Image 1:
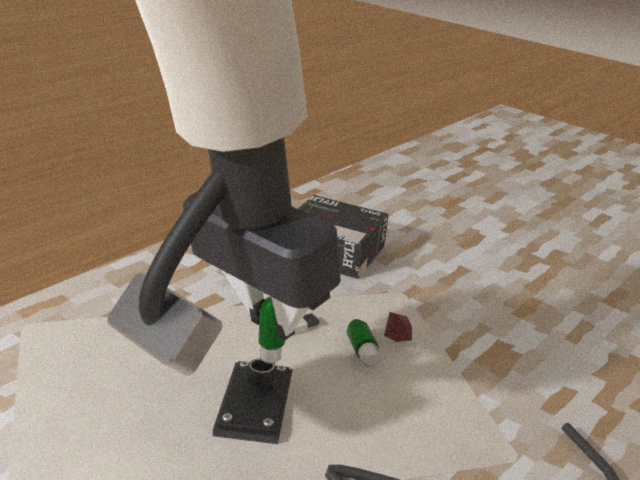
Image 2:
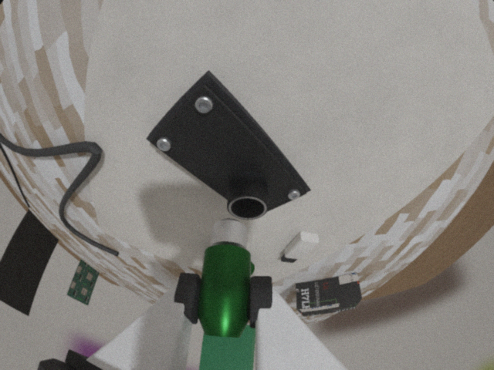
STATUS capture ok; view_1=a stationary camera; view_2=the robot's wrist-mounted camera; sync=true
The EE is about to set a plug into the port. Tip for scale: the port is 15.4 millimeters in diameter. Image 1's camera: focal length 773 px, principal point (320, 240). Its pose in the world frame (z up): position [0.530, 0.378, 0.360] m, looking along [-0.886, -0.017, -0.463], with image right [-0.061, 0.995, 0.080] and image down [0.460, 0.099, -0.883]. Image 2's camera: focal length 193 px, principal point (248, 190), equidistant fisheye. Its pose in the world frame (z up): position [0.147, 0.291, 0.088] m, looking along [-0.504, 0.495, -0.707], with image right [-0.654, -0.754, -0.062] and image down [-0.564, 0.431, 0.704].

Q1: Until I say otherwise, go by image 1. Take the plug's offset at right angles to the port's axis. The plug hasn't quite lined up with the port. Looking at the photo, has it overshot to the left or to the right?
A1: It has overshot to the right.
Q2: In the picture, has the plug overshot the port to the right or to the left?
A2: It has overshot to the right.
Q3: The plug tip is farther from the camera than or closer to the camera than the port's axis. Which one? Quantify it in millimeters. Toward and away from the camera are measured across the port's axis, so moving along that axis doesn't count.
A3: closer, 5.0 mm
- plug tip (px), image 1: (270, 359)
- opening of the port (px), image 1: (261, 365)
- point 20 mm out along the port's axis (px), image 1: (263, 340)
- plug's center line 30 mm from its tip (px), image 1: (273, 321)
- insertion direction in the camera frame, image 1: [-0.09, 0.91, 0.40]
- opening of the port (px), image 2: (247, 208)
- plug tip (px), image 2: (230, 224)
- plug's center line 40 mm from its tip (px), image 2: (223, 320)
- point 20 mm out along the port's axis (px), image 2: (246, 249)
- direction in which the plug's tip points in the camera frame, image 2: [0.02, -0.74, 0.67]
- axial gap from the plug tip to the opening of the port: 8.5 mm
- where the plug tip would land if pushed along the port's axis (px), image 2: (231, 209)
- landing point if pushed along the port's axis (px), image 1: (269, 369)
